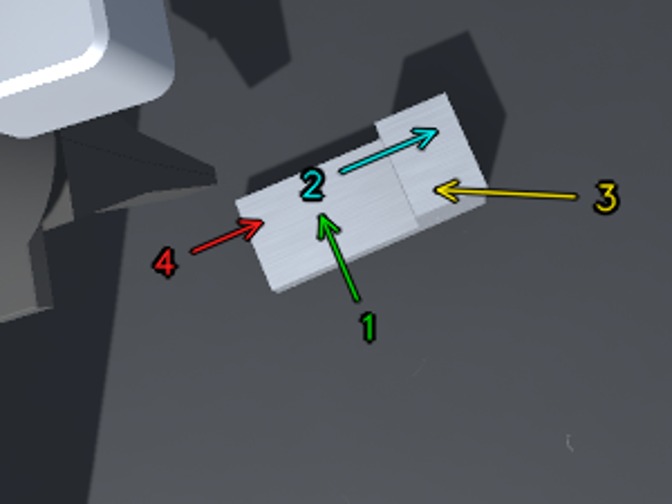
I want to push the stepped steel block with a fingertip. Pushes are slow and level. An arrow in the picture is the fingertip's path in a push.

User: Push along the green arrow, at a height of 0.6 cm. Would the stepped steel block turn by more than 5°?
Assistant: Yes.

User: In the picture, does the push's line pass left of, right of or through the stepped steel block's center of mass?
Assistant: Left of it

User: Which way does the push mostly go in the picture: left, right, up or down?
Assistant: up

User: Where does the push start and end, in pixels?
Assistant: From [357, 299] to [322, 217]
